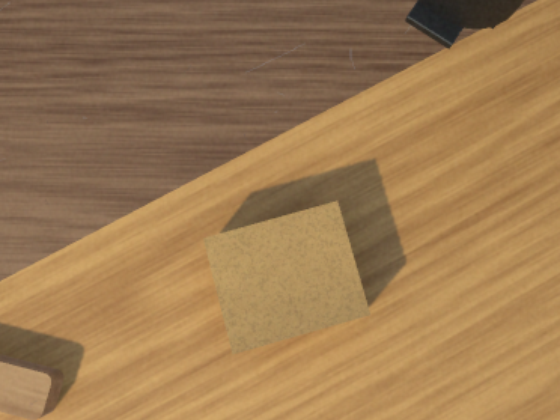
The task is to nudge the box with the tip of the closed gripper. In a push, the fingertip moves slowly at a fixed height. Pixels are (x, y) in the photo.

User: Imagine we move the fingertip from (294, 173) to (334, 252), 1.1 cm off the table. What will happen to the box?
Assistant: It slides, and turns clockwise by about 40° (seen from above).

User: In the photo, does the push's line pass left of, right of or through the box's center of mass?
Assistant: Right of it

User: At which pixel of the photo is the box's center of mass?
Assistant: (286, 276)
